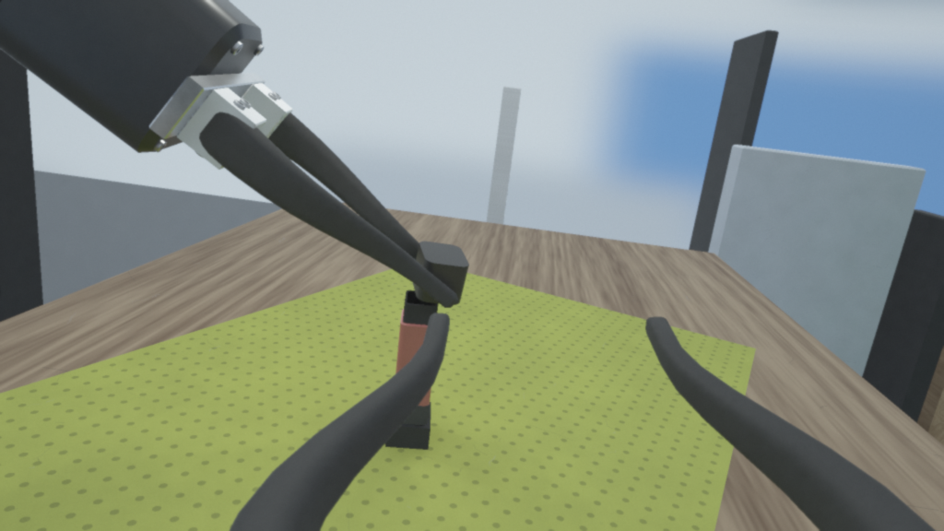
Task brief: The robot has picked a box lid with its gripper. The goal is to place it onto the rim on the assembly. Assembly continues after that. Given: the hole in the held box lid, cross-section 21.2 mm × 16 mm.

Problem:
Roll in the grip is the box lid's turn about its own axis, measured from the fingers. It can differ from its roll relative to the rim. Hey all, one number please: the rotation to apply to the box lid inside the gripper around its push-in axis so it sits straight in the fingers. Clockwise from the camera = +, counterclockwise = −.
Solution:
7°

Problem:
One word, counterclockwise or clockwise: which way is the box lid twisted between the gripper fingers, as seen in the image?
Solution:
counterclockwise

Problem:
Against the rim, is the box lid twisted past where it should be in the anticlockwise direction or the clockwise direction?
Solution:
anticlockwise

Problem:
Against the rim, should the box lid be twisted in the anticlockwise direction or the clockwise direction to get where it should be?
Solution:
clockwise

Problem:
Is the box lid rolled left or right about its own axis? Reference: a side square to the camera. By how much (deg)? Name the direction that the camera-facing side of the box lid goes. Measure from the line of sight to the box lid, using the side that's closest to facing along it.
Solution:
right, 15°

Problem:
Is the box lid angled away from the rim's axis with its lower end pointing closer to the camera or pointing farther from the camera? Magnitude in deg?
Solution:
farther, 6°

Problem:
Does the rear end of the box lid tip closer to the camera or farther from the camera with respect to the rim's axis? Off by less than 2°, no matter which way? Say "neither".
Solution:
closer

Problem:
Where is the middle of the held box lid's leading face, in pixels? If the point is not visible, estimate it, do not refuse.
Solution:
[435, 291]

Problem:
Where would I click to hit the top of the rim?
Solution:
[421, 298]

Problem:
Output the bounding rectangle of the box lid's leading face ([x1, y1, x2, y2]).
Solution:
[410, 276, 461, 306]

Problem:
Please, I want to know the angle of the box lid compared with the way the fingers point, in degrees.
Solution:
60°

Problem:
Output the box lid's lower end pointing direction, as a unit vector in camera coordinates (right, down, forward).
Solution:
[-0.22, 0.91, 0.36]

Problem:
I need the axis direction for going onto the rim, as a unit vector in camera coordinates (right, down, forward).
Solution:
[-0.12, 0.96, 0.26]

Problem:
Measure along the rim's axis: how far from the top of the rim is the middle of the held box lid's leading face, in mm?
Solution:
4.2 mm

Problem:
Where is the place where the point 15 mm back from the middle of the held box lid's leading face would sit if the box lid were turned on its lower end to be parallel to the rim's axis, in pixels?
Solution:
[438, 257]

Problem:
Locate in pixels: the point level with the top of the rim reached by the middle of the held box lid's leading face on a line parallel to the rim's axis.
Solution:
[434, 300]
